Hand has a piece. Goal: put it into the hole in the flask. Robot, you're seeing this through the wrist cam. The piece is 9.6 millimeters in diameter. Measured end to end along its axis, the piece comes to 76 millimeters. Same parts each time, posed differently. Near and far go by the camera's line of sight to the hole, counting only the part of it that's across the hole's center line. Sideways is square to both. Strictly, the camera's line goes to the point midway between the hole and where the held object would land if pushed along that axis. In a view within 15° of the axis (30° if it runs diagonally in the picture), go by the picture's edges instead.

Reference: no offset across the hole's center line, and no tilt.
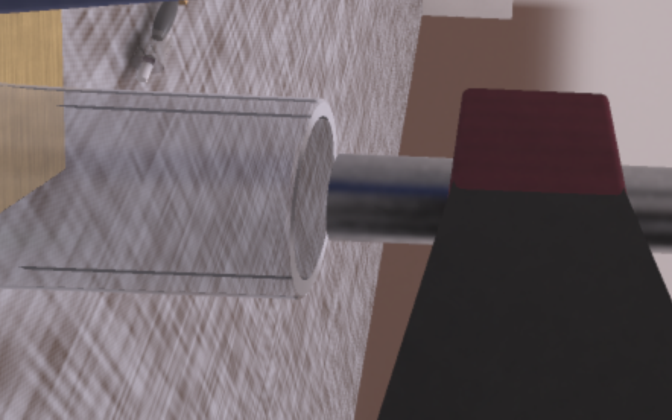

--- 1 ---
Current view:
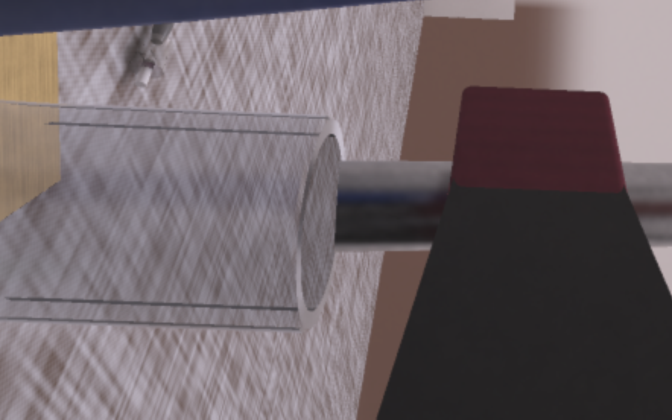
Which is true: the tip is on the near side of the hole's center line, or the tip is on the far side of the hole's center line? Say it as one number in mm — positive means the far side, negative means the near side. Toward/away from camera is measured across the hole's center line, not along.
+1.8
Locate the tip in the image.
(337, 205)
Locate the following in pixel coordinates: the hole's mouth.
(323, 219)

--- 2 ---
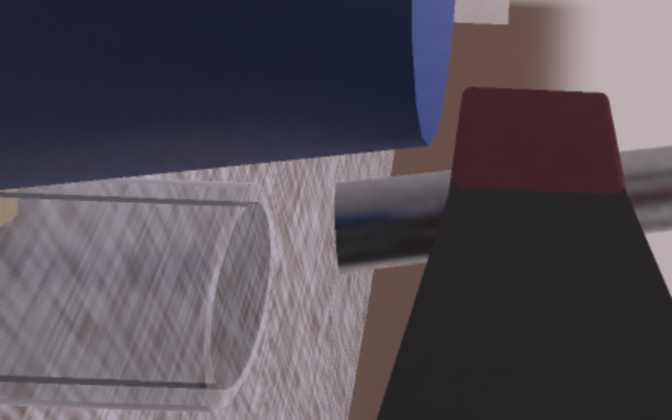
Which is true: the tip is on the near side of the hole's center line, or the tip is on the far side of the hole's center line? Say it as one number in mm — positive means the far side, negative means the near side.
+1.9
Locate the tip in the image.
(338, 227)
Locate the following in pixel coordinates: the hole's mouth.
(243, 291)

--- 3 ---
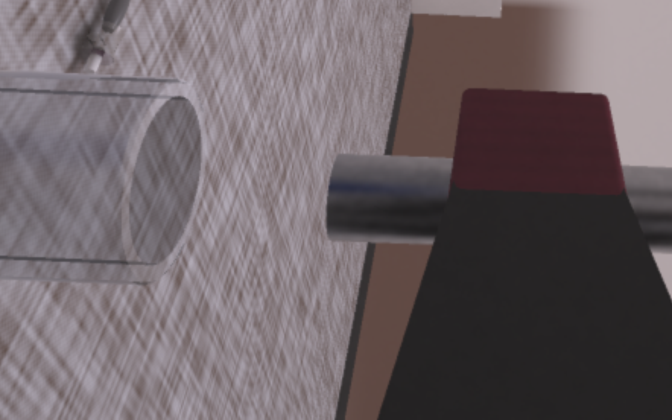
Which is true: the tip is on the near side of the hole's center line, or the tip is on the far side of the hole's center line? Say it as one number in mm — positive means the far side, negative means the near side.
+3.2
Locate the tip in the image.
(336, 196)
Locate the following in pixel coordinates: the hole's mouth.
(169, 178)

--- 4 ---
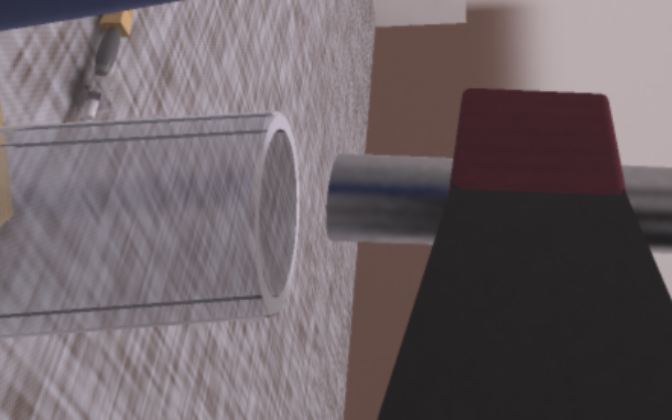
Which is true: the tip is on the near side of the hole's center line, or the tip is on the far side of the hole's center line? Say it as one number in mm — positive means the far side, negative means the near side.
+1.2
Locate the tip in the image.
(336, 196)
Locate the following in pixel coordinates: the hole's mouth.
(279, 210)

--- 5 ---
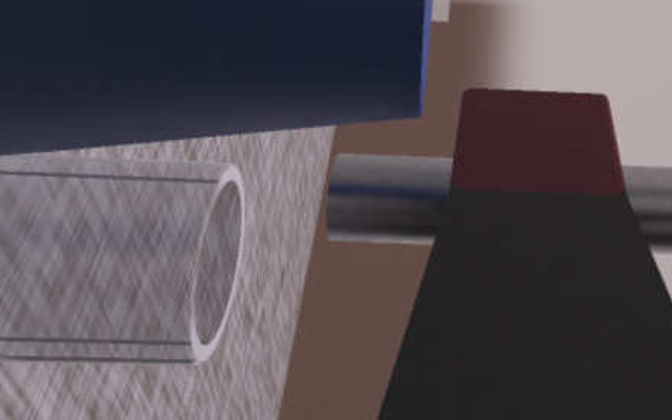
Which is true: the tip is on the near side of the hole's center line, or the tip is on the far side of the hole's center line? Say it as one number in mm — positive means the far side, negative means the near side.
-6.0
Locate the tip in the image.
(336, 196)
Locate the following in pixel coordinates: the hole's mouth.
(220, 259)

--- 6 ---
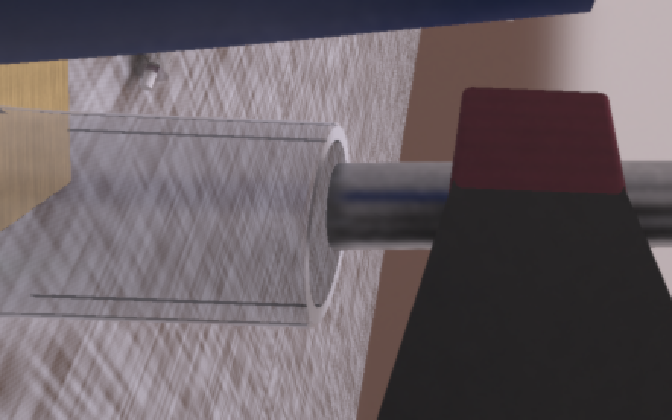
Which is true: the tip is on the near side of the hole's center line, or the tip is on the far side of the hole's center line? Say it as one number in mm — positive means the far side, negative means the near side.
+1.0
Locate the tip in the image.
(336, 205)
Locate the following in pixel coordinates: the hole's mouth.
(329, 221)
